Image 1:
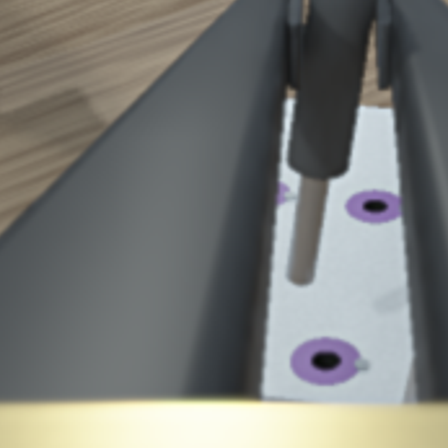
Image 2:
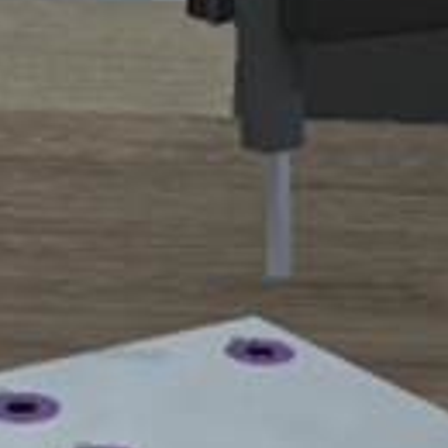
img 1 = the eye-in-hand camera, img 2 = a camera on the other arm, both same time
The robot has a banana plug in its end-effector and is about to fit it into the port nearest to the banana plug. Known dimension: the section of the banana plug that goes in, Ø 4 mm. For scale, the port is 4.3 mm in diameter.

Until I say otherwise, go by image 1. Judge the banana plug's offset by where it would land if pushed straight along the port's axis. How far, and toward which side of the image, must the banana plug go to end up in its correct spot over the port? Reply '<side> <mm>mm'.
right 3.4mm

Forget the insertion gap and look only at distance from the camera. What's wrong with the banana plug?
Too far from the camera.

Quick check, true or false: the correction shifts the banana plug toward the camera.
True

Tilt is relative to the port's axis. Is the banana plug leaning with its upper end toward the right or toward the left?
Its upper end is leaning toward the right.

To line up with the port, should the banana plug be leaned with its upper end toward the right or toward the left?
Its upper end should be leaned toward the left.
